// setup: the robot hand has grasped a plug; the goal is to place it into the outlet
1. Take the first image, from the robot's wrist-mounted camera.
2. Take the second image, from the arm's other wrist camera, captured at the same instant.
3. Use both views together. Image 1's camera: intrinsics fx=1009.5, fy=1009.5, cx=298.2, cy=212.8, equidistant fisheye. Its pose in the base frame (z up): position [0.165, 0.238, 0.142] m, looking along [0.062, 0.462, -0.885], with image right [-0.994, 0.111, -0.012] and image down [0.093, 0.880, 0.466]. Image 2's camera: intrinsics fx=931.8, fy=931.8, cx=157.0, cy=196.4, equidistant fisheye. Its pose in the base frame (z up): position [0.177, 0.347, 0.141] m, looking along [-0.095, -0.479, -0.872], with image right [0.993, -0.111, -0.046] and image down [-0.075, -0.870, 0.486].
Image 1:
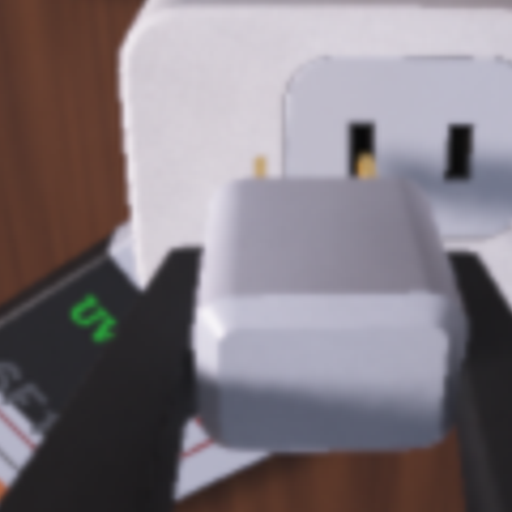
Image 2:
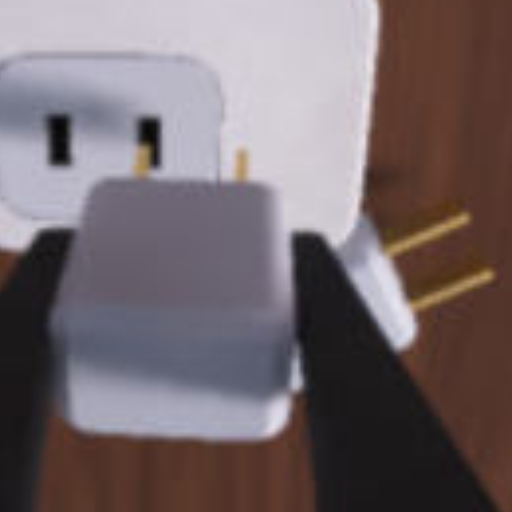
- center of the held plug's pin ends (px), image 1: (313, 178)
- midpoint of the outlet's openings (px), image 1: (410, 152)
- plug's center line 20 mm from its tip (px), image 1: (320, 258)
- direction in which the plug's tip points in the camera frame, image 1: [-0.02, -0.45, 0.90]
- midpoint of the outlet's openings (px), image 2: (103, 141)
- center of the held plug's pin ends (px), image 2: (192, 168)
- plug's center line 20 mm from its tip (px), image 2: (184, 252)
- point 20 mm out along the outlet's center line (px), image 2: (87, 213)
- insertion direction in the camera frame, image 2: [0.05, -0.49, 0.87]
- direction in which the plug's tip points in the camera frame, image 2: [0.08, -0.51, 0.86]
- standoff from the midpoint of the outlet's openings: 7.8 mm
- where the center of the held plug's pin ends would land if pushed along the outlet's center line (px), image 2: (193, 142)
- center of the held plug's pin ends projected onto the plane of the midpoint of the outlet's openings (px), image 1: (313, 152)
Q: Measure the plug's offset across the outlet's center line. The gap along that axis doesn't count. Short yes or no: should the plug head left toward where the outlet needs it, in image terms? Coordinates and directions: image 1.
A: No
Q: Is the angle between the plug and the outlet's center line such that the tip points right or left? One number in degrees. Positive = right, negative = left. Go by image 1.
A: -2
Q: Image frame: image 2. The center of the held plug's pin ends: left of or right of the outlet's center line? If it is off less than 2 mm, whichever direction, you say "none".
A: right
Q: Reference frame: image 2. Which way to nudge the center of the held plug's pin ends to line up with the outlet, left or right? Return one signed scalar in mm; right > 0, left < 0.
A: -12.4
